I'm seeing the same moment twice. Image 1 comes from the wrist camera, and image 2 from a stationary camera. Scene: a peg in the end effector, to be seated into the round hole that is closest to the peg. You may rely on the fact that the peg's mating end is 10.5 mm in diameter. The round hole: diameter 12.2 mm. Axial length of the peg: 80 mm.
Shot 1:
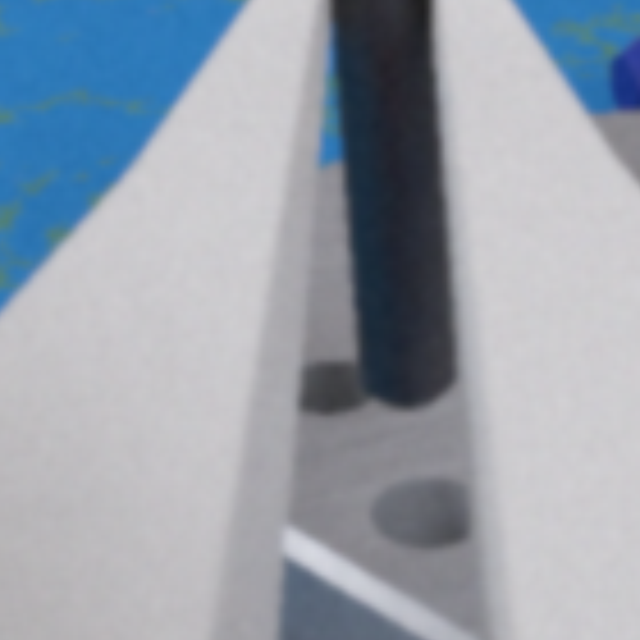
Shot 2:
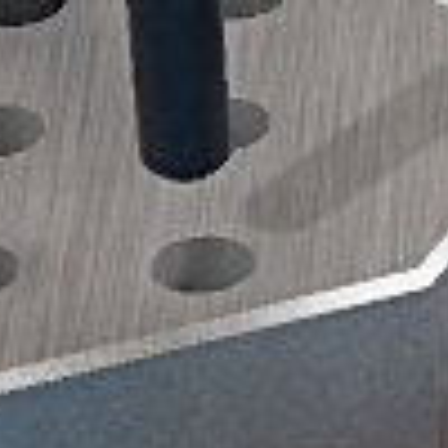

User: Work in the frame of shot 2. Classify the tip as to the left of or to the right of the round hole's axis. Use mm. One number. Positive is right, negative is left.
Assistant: -0.8

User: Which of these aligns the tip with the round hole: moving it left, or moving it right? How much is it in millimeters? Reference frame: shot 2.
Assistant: right, 0.8 mm

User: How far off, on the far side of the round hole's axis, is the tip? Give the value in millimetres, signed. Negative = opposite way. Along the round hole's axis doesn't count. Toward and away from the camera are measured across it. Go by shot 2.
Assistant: -1.5

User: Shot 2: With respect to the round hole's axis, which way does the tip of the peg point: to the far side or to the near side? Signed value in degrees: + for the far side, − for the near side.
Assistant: 4

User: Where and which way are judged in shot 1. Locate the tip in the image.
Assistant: (409, 391)

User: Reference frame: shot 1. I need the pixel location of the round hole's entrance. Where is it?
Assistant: (427, 511)

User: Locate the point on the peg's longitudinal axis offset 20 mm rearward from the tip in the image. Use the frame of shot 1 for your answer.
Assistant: (397, 216)

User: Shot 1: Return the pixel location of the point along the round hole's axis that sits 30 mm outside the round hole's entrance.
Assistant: (423, 246)

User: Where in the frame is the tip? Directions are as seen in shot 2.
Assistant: (186, 165)

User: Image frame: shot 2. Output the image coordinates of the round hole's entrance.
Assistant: (202, 264)

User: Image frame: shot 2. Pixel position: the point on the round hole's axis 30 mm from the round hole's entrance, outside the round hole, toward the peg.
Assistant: (180, 30)

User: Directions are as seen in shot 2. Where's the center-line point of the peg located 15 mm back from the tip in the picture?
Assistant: (177, 51)

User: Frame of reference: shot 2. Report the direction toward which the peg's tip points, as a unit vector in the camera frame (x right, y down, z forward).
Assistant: [0.04, 0.69, 0.72]

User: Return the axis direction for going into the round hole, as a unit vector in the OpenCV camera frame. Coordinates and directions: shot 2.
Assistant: [0.06, 0.74, 0.67]

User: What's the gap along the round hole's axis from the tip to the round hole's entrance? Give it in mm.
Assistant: 13.9 mm

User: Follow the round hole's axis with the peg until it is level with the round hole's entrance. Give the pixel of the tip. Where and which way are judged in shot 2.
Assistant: (196, 272)

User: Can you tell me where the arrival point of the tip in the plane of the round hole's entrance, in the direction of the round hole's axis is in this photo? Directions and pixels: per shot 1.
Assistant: (412, 512)
